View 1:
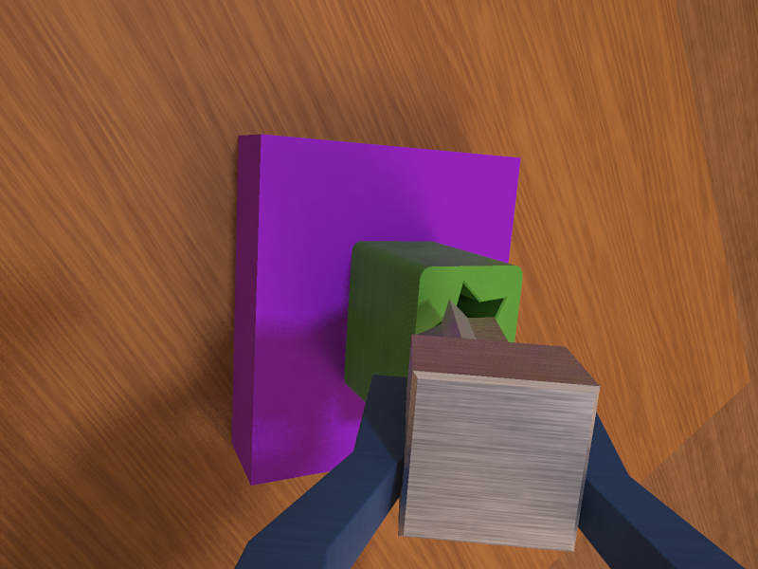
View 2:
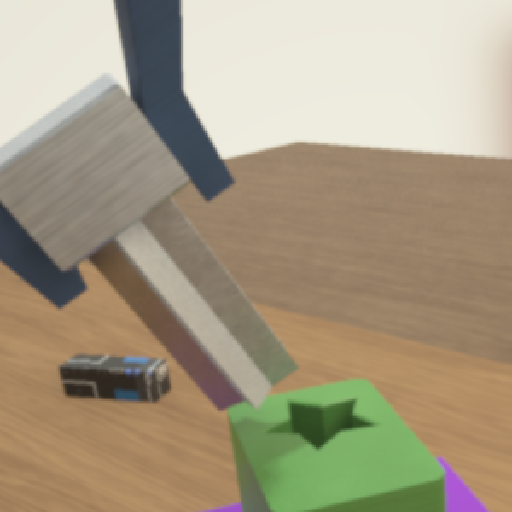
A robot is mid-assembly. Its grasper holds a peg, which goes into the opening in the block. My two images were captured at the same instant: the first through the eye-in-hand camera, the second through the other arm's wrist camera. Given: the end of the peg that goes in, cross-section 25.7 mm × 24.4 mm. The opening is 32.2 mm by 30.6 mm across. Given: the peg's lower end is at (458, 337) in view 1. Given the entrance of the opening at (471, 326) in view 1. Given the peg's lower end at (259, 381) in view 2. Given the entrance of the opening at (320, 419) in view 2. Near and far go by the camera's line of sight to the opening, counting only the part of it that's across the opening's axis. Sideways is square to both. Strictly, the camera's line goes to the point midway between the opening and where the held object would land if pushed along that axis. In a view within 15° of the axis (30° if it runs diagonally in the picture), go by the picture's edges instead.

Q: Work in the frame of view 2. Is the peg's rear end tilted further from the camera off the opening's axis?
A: no
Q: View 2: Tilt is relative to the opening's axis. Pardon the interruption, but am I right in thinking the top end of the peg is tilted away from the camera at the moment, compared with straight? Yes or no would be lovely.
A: No
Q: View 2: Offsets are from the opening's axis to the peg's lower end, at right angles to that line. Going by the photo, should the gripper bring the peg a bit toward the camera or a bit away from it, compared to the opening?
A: A bit away from the camera, 2 mm.
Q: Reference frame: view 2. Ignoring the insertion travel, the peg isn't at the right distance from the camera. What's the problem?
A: It's too close to the camera.
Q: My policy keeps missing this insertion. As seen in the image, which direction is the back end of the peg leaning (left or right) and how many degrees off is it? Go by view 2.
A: Left, 28 degrees
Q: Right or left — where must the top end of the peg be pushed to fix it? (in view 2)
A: It must be pushed to the right.
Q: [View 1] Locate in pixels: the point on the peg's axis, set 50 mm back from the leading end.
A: (476, 398)
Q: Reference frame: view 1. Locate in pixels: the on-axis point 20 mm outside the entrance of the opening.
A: (506, 343)
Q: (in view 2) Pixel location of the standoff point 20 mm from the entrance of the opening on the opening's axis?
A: (313, 353)
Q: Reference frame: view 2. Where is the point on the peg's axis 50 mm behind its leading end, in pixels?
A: (141, 234)
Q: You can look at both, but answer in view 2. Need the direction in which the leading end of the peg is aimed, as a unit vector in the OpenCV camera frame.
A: [0.49, 0.70, 0.52]
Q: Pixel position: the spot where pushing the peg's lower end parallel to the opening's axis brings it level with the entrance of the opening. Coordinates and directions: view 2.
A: (266, 428)
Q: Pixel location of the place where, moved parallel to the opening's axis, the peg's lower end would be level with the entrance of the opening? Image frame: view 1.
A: (435, 325)
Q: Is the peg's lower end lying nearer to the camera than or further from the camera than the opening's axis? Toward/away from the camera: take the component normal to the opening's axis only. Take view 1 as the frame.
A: nearer
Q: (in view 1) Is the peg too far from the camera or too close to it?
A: Too close to the camera, by 14 mm.
